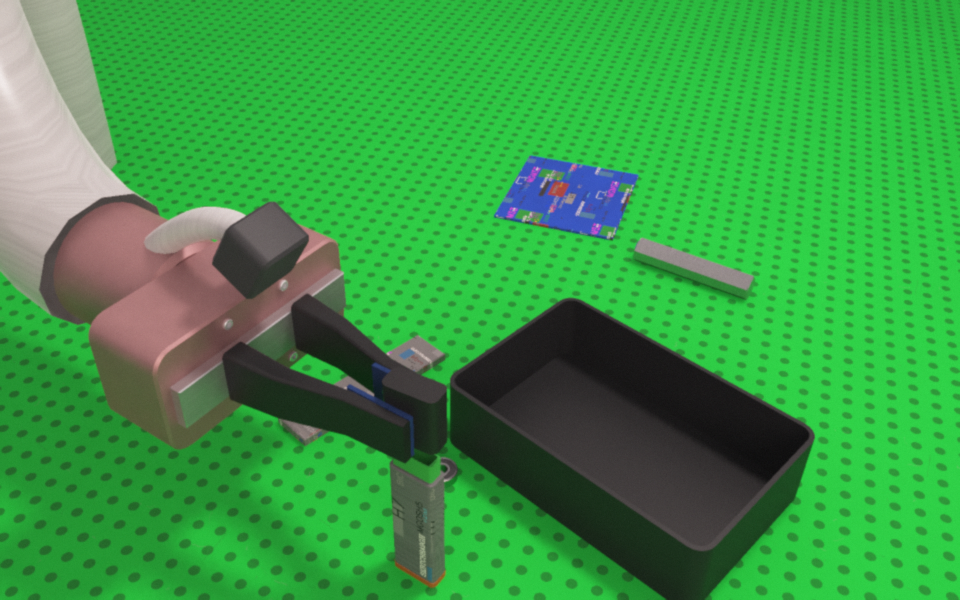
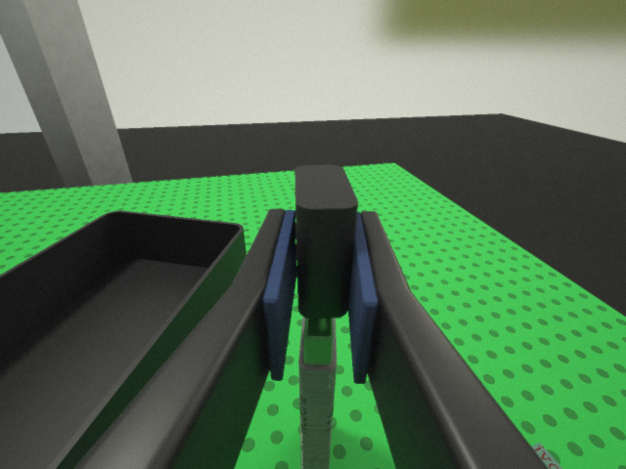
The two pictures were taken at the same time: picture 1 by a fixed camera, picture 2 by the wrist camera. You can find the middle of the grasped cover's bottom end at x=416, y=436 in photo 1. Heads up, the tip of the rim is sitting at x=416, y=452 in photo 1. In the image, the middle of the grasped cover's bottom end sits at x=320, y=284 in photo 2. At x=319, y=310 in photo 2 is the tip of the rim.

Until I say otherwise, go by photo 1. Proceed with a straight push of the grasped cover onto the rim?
Not yet. Turn the grasped cover 6° clockwise, as seen from its rear end. Then slide it straight on.

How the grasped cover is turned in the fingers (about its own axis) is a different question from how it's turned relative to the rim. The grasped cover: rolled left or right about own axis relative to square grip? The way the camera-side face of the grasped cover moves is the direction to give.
Right

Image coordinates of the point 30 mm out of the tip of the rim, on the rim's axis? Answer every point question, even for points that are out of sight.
x=414, y=401

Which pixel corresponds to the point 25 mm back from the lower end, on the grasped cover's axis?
x=414, y=393

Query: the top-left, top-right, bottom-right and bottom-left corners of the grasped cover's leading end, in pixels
x=398, y=416, x=450, y=438, x=435, y=457, x=381, y=435

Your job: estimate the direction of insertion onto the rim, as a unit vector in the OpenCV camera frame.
[-0.02, 0.79, 0.61]

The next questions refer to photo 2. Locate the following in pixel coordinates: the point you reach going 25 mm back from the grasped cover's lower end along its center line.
x=322, y=201

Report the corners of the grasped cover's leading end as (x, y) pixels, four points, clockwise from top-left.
x=296, y=257, x=336, y=256, x=350, y=318, x=298, y=320

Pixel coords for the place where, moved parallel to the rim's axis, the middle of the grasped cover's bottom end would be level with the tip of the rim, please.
x=319, y=309

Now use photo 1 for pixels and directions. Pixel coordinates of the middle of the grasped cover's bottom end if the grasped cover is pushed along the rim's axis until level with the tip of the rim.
x=416, y=452

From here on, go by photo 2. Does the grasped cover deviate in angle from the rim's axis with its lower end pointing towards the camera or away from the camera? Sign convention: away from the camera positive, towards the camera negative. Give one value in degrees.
0
